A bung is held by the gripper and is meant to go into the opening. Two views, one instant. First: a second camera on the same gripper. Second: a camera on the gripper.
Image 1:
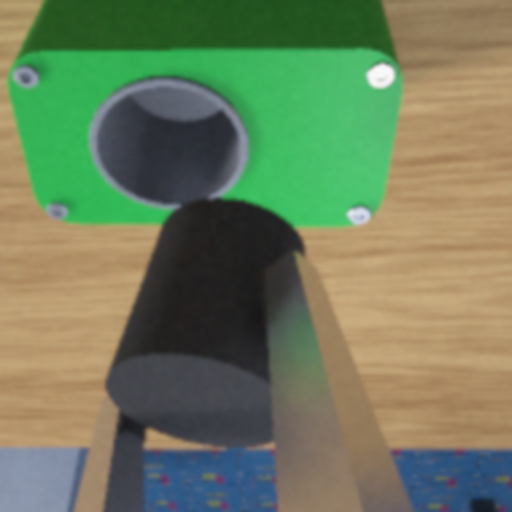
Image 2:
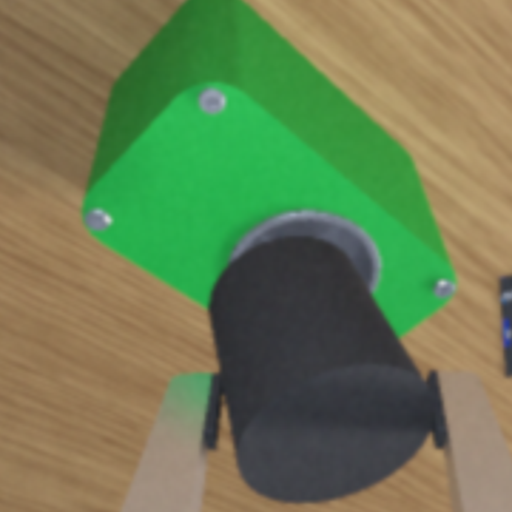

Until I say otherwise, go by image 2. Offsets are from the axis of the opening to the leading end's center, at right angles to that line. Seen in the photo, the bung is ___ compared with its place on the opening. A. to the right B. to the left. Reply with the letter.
B

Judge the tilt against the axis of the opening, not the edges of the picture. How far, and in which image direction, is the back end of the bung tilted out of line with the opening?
11° to the right

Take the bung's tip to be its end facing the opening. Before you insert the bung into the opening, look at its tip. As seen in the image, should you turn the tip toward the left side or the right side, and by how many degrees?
The right side, 11 degrees

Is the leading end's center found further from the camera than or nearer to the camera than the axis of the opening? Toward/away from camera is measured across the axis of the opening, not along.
nearer

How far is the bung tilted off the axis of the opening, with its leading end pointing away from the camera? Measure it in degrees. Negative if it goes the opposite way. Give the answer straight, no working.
-1
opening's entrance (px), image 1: (168, 149)
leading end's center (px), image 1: (232, 247)
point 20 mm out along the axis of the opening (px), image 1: (160, 204)
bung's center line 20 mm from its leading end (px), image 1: (215, 325)
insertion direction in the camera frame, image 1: [0.07, -0.69, 0.72]
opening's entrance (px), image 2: (304, 276)
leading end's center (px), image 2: (284, 298)
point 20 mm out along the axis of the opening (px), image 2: (311, 333)
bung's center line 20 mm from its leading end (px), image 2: (311, 367)
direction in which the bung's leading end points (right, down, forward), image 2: [-0.28, -0.63, 0.73]
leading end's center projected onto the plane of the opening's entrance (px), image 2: (277, 225)
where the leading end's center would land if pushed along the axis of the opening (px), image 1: (235, 173)

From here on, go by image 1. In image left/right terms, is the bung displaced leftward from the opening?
No

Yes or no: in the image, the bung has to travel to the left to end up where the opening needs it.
Yes

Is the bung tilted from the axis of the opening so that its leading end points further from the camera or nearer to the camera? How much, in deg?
nearer, 8 degrees

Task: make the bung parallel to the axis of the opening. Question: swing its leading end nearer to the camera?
no
